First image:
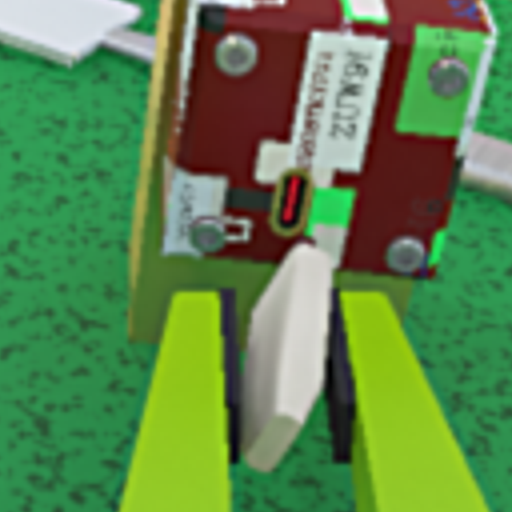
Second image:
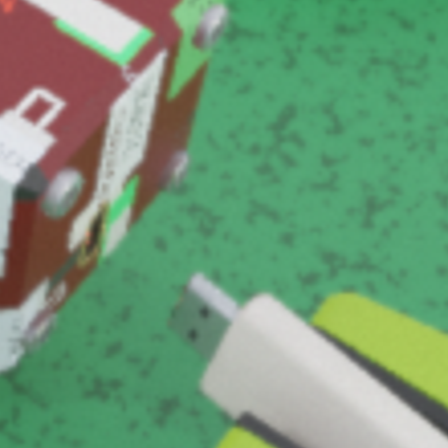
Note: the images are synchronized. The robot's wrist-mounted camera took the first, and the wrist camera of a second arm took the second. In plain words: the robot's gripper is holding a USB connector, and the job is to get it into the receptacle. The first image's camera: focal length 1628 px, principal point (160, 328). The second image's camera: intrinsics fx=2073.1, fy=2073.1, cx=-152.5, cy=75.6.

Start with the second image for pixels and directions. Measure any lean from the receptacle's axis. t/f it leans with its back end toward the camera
true
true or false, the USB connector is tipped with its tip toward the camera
false
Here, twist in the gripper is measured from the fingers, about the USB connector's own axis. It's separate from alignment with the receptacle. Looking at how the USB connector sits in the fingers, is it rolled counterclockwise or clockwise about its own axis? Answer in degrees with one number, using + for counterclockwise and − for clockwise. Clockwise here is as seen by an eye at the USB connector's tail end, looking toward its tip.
-25
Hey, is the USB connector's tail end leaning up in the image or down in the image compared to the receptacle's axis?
Down
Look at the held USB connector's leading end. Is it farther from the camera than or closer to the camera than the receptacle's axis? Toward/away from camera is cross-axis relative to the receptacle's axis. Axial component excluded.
Farther
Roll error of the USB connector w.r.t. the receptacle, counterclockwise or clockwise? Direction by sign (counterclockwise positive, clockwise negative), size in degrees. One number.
-19
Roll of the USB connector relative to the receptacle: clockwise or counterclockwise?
Clockwise
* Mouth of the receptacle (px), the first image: (291, 201)
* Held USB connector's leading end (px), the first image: (296, 259)
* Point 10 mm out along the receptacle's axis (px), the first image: (296, 241)
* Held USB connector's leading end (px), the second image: (182, 299)
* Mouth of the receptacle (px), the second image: (94, 234)
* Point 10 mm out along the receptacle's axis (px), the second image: (169, 282)
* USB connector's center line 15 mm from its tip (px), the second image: (288, 388)
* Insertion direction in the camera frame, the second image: [-0.78, -0.50, 0.37]
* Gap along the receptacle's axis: 12 mm
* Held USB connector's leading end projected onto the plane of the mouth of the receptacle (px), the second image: (92, 241)
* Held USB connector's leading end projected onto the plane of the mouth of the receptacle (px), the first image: (290, 211)
